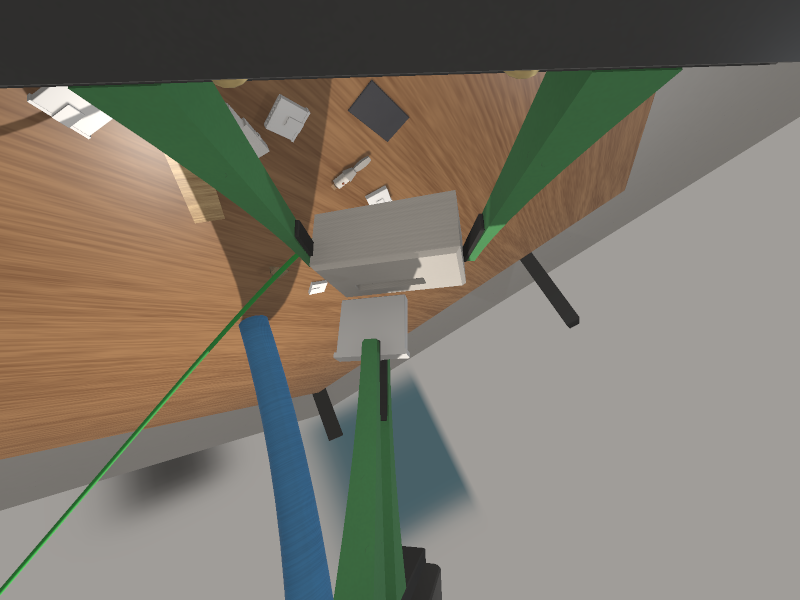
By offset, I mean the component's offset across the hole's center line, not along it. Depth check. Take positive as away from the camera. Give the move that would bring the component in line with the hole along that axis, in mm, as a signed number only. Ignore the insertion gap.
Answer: -10
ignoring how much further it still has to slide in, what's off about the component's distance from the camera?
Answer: it's too far
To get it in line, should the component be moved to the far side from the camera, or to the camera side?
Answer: To the camera side, 10 mm.
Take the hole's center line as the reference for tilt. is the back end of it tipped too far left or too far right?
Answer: left
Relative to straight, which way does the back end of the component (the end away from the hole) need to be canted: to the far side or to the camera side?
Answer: Far side
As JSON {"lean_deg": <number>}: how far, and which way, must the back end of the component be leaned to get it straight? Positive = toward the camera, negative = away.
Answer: {"lean_deg": -6}
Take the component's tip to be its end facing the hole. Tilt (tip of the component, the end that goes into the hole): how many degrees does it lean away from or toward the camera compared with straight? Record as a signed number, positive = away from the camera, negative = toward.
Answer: 6°
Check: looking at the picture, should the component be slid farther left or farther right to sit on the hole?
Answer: Farther right
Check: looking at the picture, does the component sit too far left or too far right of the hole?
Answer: Too far left
